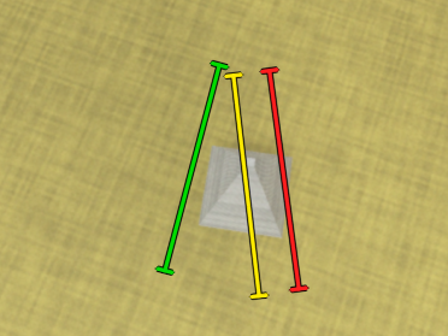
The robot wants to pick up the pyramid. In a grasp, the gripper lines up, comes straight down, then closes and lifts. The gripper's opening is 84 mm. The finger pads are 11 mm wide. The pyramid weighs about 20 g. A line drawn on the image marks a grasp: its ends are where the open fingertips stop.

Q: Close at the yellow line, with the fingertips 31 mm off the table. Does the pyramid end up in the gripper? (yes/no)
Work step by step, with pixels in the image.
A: Open fingertips: (233, 75) and (259, 295)
Way in: clear.
The fingers overlap it by 16 mm from their tips.
Width at the pads: 14 mm
Once gripped, the pads press on it about 25° from head-on.
Weight: about 20 g
Center of mass: (247, 184), 1 mm horizontally from the middle of where it's gripped
The pads can hold that.
Answer: yes
